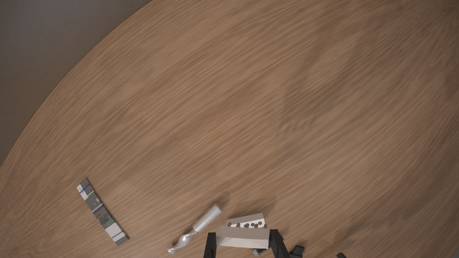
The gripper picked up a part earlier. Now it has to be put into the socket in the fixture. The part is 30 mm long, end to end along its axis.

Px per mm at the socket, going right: 0.9
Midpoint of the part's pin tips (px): (247, 224)
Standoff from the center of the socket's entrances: 42.3 mm
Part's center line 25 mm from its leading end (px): (242, 239)
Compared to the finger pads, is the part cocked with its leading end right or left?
Right
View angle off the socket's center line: 28 deg
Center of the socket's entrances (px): (245, 226)
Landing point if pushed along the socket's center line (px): (246, 207)
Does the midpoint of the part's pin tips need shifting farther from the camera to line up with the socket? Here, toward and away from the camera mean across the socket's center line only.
Yes
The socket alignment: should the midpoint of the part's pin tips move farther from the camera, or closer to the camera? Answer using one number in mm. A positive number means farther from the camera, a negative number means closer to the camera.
23.6
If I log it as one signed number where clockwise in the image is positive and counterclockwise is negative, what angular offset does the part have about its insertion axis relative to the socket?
10°
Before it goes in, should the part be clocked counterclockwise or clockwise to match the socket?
counterclockwise
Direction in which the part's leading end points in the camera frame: [0.23, -0.07, 0.97]
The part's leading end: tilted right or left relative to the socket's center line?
Right
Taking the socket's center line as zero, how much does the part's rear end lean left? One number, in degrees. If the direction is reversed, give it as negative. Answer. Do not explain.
11
